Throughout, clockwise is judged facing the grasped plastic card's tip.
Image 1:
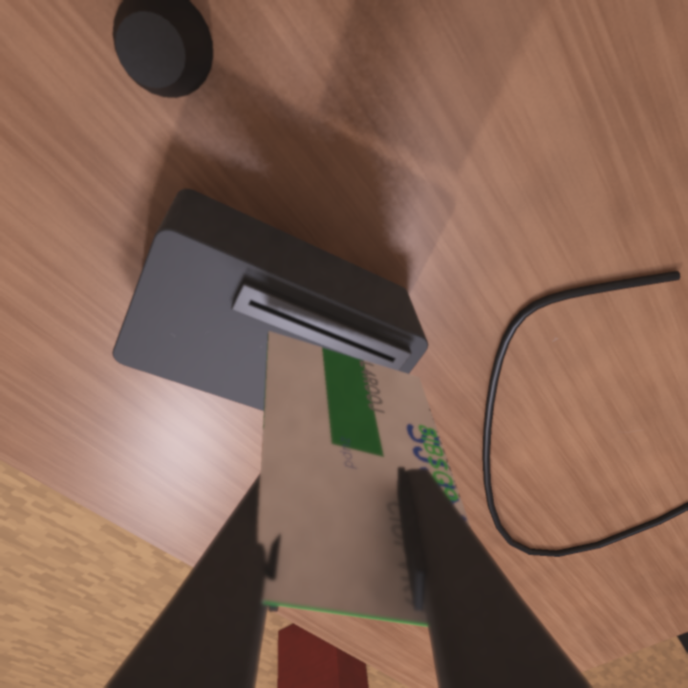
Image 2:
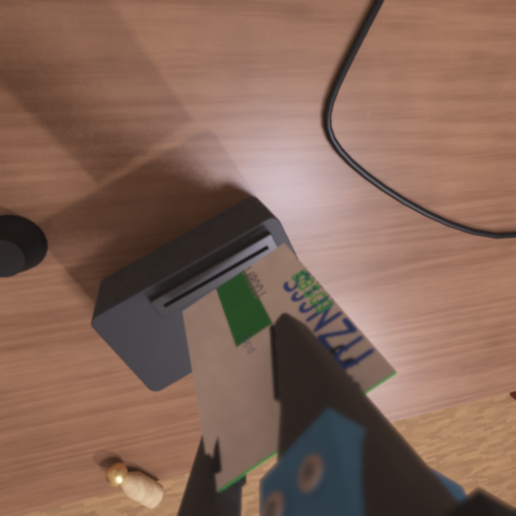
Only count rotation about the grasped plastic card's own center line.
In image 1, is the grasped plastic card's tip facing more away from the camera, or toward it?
away

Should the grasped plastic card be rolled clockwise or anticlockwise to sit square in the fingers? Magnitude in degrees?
24 degrees clockwise

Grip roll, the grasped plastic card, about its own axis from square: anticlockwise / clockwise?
anticlockwise

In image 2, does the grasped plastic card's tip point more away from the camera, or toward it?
away
